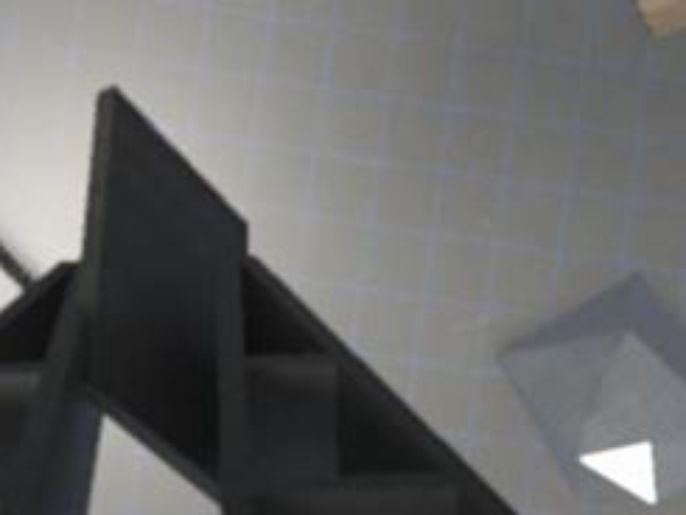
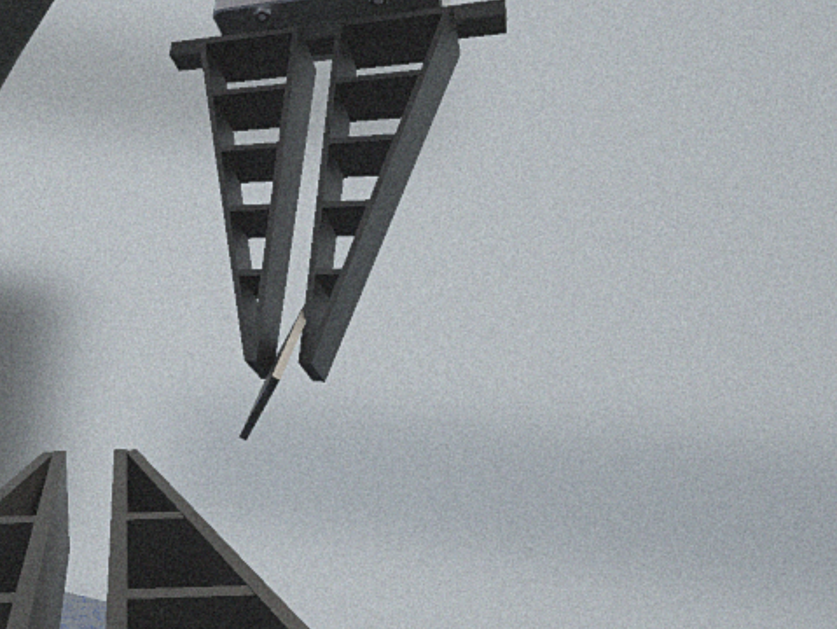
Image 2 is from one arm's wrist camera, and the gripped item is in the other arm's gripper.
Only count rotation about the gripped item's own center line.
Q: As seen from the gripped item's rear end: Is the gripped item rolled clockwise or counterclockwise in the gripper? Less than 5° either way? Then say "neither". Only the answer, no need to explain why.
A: counterclockwise
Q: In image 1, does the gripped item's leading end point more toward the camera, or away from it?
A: away
